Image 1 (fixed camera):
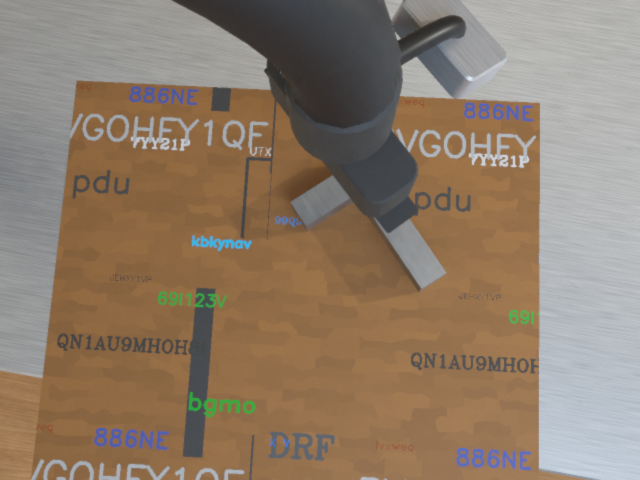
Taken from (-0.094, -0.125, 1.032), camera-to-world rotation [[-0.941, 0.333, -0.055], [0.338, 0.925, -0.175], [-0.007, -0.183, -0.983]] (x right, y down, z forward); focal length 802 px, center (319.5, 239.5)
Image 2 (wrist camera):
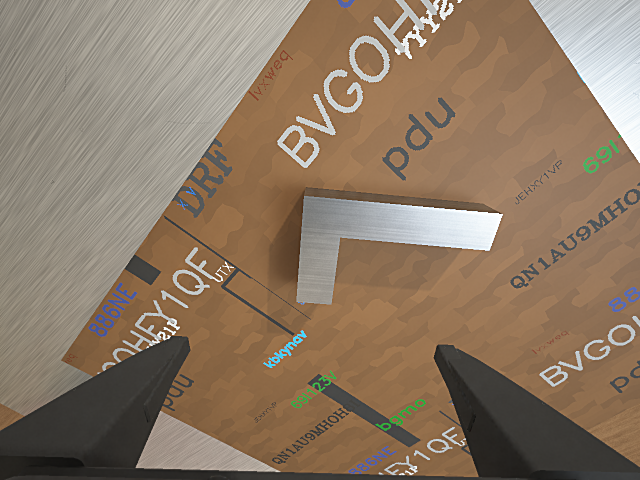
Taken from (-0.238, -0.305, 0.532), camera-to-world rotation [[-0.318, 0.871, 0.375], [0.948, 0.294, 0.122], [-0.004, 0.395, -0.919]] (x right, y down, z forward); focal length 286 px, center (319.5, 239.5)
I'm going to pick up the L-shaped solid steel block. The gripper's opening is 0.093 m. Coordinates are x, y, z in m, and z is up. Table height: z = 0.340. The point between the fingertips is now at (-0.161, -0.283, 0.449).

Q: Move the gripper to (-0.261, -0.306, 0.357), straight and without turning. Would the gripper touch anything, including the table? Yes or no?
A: No
